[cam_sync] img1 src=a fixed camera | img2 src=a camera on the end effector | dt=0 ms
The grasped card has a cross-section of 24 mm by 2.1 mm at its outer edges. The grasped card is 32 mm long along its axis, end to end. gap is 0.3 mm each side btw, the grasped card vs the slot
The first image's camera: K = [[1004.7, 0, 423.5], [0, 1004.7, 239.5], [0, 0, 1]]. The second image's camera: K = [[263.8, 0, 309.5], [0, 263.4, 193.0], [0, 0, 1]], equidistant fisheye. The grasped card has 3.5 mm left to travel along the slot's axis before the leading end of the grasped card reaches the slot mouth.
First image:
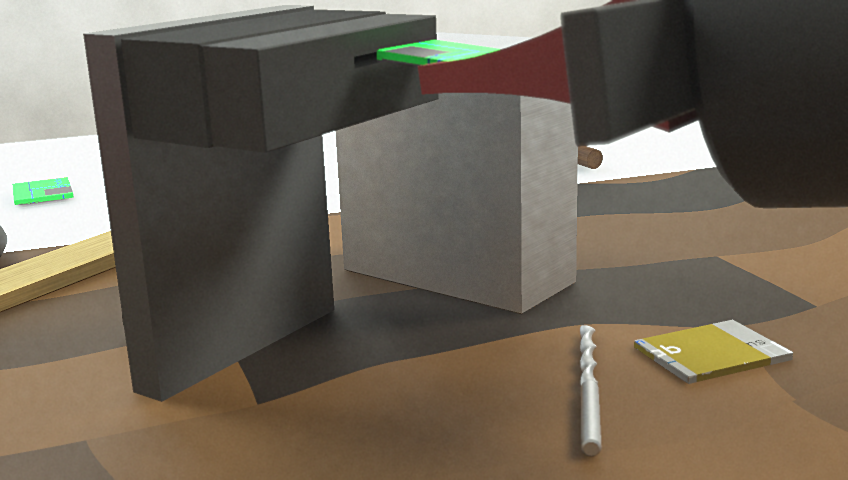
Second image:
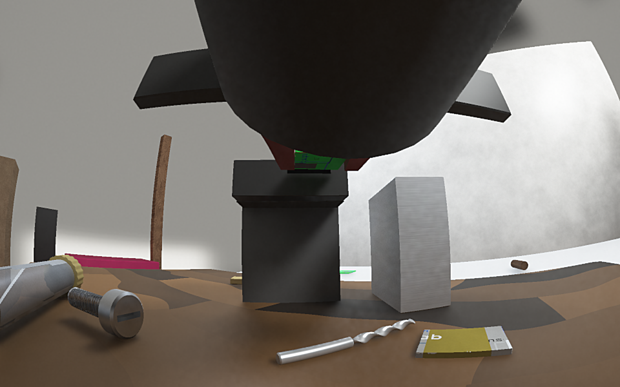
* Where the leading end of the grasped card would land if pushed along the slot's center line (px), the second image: (315, 169)
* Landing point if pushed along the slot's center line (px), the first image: (395, 48)
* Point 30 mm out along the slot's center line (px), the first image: (497, 61)
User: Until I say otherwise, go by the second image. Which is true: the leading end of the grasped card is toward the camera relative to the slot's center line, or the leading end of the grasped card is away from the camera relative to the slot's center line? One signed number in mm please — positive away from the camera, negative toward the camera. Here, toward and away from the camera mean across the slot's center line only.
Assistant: 2.1
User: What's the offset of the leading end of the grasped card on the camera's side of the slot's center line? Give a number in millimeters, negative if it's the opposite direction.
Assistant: -2.1
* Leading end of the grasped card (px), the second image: (316, 167)
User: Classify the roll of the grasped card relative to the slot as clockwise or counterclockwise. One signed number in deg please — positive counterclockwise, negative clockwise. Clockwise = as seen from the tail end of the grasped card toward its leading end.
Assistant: -1
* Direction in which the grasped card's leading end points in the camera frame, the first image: [-0.83, -0.22, 0.52]
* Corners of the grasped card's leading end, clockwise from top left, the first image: (376, 49), (435, 39), (435, 48), (376, 59)
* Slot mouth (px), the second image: (309, 171)
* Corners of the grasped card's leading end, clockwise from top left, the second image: (294, 165), (337, 166), (337, 170), (294, 168)
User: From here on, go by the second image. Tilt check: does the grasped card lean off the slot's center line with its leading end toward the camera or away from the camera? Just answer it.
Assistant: Away
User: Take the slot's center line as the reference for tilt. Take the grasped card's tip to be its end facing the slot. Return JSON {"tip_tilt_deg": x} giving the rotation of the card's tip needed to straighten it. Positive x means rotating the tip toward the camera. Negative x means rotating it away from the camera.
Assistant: {"tip_tilt_deg": 4}
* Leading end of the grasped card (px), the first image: (407, 49)
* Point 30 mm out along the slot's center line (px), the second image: (313, 152)
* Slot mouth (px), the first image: (386, 55)
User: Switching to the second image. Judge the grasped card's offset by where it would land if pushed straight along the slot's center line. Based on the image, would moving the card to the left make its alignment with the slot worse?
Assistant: No
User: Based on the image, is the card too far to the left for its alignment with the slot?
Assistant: No
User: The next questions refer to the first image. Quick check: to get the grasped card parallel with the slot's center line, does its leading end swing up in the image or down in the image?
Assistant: Down
